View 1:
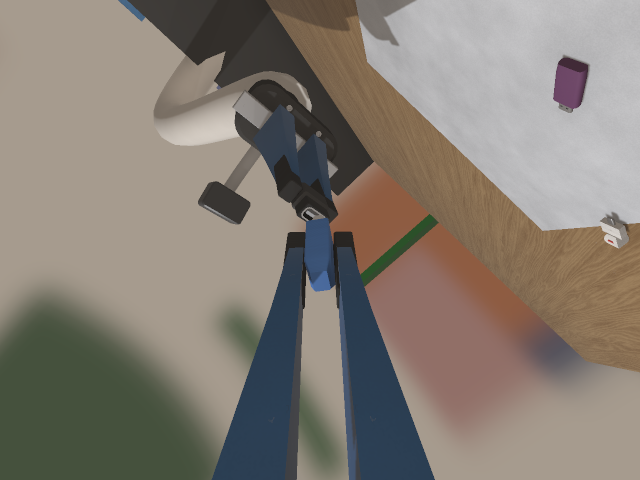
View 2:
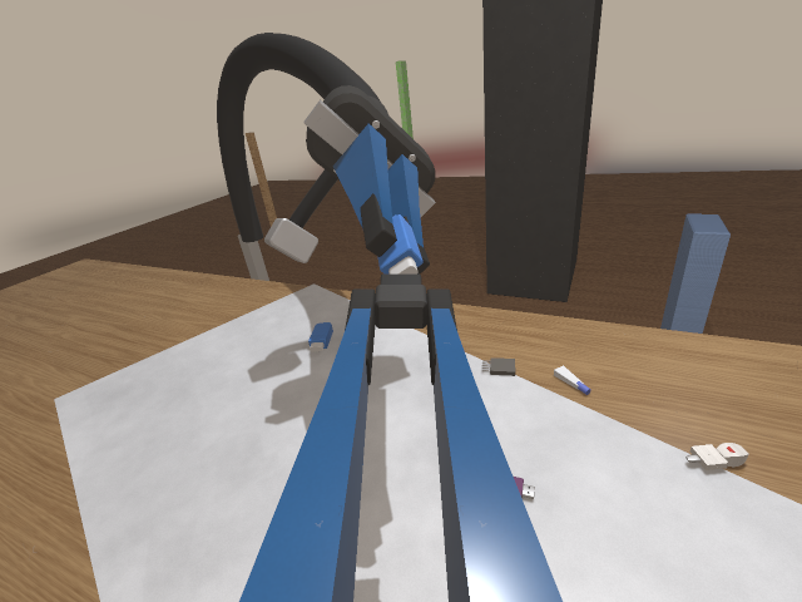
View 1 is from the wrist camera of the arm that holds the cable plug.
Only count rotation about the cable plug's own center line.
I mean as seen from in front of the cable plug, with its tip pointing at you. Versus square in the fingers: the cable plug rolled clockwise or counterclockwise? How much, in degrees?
10 deg clockwise
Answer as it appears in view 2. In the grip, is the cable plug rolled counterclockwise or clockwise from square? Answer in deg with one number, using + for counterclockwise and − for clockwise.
-10
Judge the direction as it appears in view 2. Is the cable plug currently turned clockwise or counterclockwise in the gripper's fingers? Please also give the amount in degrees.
10 deg clockwise
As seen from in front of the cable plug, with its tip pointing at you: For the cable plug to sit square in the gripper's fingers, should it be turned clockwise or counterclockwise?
counterclockwise
